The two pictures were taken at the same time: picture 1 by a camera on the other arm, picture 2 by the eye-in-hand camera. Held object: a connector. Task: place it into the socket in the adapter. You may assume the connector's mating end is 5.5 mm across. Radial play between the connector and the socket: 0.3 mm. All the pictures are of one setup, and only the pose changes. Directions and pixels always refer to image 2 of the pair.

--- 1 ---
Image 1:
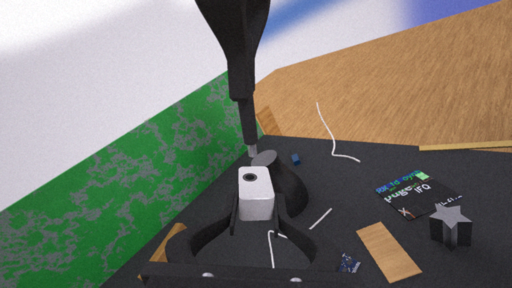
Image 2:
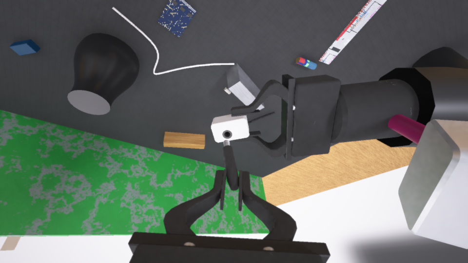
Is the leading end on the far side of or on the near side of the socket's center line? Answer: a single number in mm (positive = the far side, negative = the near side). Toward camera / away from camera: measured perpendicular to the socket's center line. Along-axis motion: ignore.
-1.7
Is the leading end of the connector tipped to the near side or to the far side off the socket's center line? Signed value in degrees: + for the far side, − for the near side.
-5
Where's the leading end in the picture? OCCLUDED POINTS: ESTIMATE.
(226, 141)
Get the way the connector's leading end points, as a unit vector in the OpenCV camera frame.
[-0.14, -0.56, 0.82]

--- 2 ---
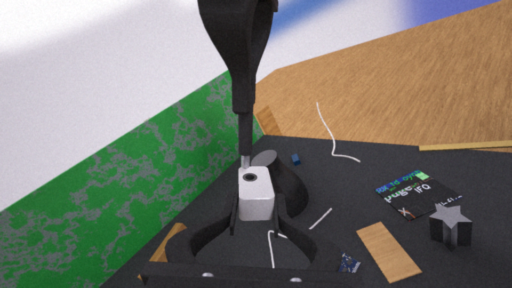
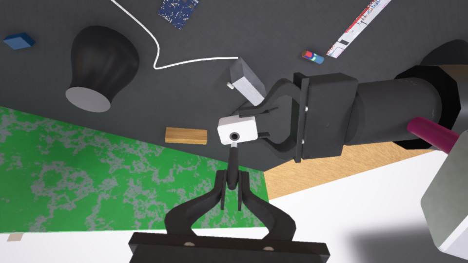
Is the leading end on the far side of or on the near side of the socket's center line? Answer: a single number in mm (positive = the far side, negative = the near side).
3.3
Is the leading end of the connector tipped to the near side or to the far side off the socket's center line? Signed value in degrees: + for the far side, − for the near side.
0
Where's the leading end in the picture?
(234, 143)
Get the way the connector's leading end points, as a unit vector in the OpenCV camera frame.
[0.03, -0.51, 0.86]

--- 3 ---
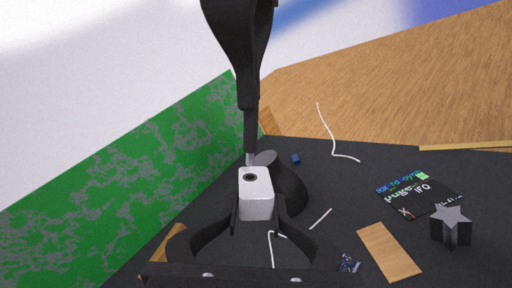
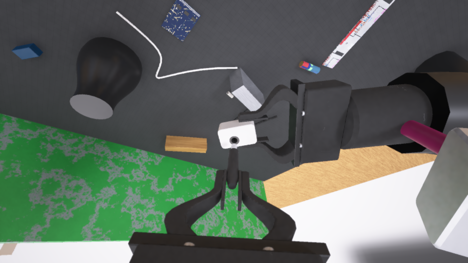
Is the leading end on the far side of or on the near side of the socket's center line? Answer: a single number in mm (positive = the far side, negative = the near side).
0.2
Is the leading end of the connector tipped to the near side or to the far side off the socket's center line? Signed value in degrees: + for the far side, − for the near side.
0
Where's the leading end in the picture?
(234, 145)
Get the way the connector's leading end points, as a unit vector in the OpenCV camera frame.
[0.03, -0.46, 0.89]
